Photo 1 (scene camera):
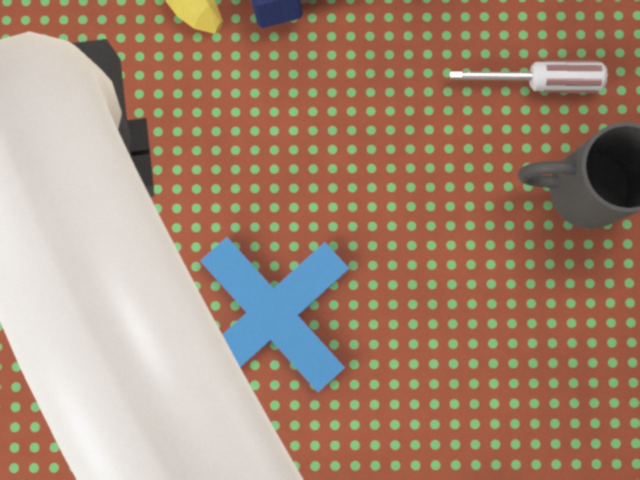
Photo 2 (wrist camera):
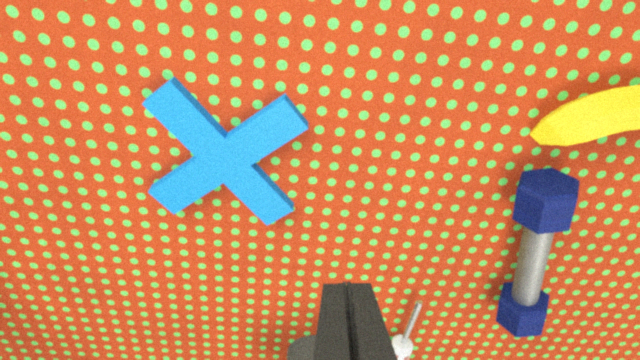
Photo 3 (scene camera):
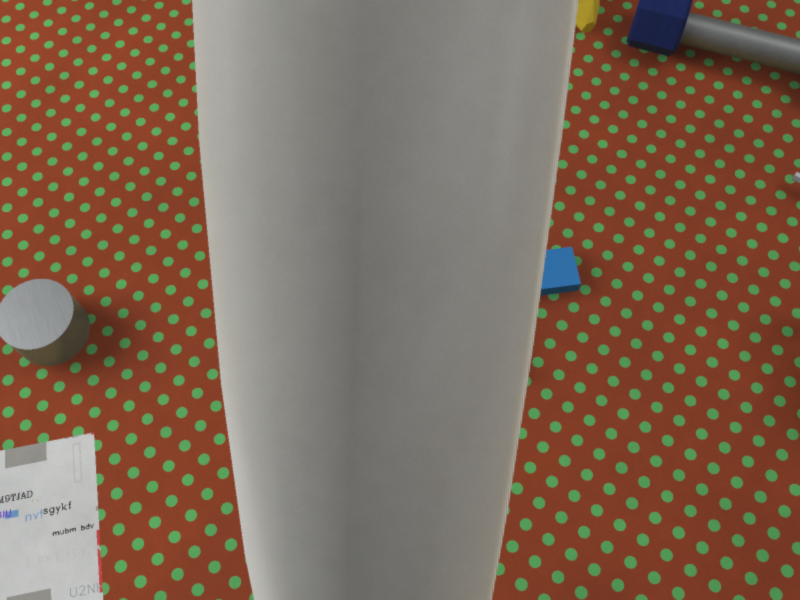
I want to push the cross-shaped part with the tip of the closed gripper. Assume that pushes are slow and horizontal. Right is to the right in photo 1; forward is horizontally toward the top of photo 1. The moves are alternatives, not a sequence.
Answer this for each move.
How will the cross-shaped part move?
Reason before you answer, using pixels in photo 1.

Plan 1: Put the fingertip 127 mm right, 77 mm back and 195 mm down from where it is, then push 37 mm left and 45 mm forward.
Center of mass: (272, 314)
Path: (336, 318) to (291, 264)
Looking along the push, its line passes 38 mm right of the center of mass.
Pushing on the right turns it counterclockwise.
Answer: It slides, and turns counterclockwise by about 30° (seen from above).

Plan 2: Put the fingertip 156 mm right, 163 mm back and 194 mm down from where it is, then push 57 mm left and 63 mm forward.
Center of mass: (272, 314)
Path: (372, 425) to (301, 346)
The line of the push goes through the center of mass.
That leaves almost no lever to turn it.
Answer: It slides along with almost no turn.
